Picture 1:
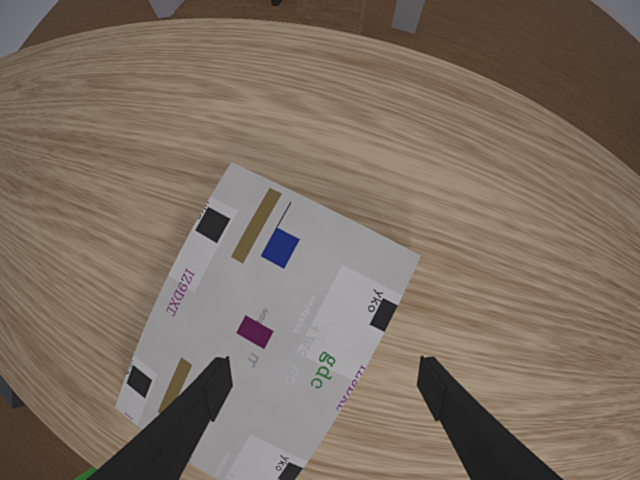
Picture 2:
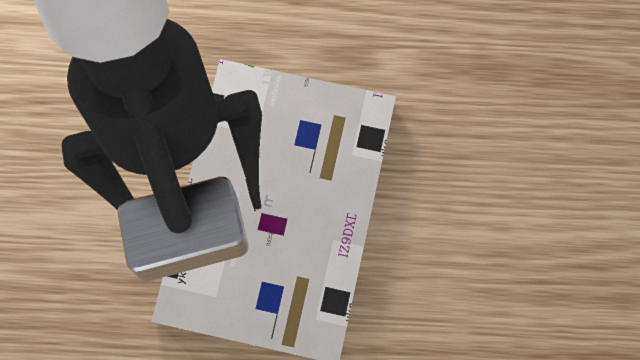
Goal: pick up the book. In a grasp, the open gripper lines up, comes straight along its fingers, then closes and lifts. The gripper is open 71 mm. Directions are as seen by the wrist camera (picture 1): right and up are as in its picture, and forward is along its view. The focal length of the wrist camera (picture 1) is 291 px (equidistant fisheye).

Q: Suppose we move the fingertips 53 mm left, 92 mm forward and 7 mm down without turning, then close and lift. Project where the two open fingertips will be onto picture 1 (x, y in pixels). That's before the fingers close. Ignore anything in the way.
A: [199, 319] and [296, 324]

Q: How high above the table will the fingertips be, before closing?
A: 9 mm

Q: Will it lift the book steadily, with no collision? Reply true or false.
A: false

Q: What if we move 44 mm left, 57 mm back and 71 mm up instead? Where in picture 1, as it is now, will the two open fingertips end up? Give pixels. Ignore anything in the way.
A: [14, 157] and [274, 102]

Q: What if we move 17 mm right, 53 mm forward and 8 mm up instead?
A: [288, 318] and [417, 315]
